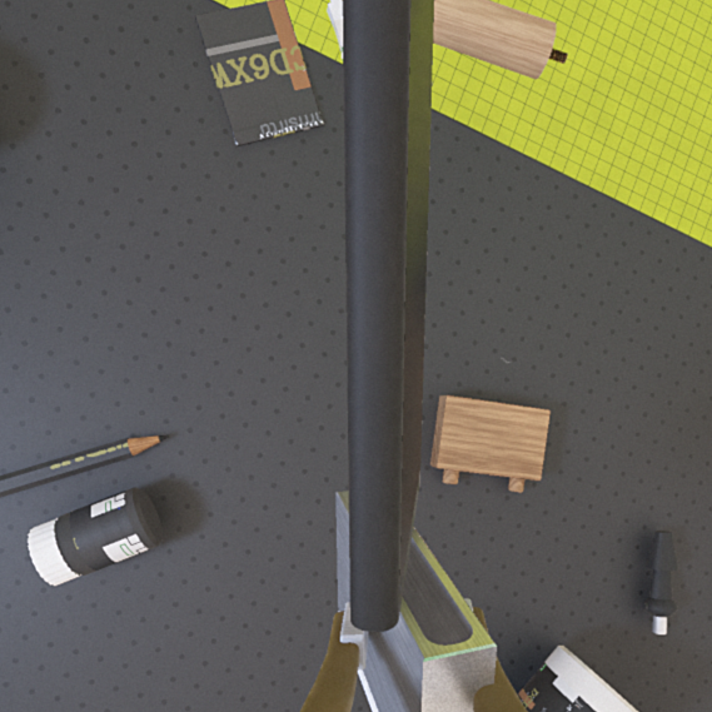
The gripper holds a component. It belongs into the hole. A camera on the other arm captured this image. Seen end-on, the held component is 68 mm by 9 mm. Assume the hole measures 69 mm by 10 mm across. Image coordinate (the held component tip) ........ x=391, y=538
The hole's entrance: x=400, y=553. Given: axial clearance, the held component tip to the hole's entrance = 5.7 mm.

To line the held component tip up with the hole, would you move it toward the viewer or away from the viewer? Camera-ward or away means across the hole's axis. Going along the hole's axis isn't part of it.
Away
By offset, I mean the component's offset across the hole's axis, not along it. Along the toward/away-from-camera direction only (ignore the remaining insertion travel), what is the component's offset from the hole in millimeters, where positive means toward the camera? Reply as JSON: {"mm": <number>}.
{"mm": 3.4}
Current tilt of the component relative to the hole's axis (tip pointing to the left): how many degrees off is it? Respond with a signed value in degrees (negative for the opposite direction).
0
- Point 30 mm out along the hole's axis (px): x=402, y=434
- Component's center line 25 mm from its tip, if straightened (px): x=393, y=436
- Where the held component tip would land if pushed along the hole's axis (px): x=391, y=560
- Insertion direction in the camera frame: [-0.02, 0.94, 0.35]
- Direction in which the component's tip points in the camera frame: [-0.02, 0.94, 0.35]
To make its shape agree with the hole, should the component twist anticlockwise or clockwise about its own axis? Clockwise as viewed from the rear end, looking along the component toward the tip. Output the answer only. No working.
Anticlockwise
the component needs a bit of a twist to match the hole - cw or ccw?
ccw
